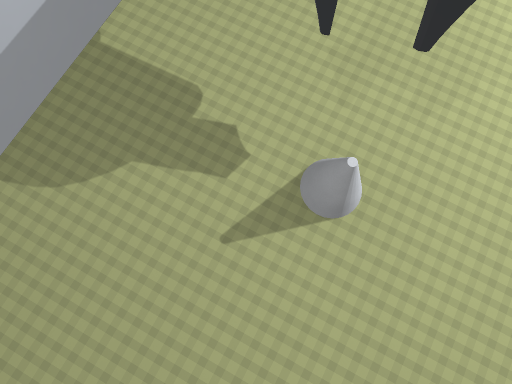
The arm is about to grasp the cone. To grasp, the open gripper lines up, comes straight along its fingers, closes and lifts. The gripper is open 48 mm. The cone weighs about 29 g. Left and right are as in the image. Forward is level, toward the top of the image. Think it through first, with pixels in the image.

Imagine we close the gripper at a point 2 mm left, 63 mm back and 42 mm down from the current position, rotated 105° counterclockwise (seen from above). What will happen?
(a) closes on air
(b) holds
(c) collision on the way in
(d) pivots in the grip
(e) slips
Open fingertips: (348, 139) and (360, 213)
Their height above the table: 34 mm
Way in: clear.
The fingers overlap it by 21 mm from their tips.
Width at the pads: 22 mm
Once gripped, the pads press on it about 25° from head-on.
Weight: about 29 g
Center of mass: (336, 181)
The pads can hold that.
Answer: b
